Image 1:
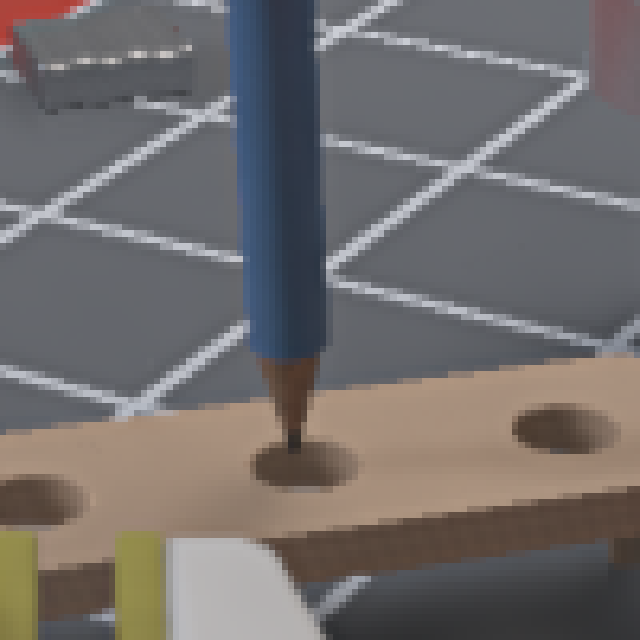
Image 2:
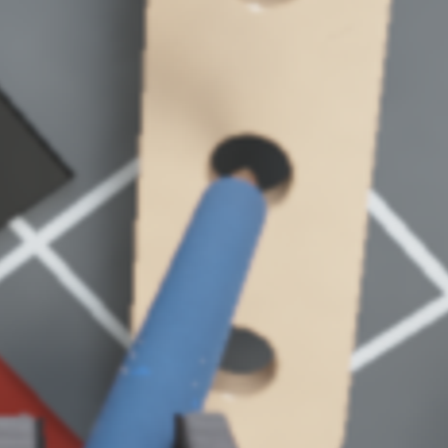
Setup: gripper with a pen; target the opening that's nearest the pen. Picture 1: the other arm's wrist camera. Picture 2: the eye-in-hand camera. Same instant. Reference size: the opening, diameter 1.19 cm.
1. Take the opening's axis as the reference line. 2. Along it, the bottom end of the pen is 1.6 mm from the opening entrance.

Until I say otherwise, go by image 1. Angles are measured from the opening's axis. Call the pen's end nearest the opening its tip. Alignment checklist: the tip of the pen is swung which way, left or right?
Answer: right
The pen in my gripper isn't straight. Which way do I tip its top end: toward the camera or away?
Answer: Away from the camera.
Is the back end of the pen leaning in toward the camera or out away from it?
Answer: toward
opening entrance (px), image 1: (305, 463)
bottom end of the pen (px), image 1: (294, 452)
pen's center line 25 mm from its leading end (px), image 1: (284, 252)
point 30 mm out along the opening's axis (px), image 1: (304, 209)
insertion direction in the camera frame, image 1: [0.04, 0.87, 0.49]
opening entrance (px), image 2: (249, 174)
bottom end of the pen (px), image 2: (248, 170)
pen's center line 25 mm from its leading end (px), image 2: (219, 243)
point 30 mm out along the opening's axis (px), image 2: (235, 281)
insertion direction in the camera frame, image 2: [0.22, -0.34, 0.91]
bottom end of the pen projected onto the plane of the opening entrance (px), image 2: (249, 165)
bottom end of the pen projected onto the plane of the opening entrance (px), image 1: (294, 465)
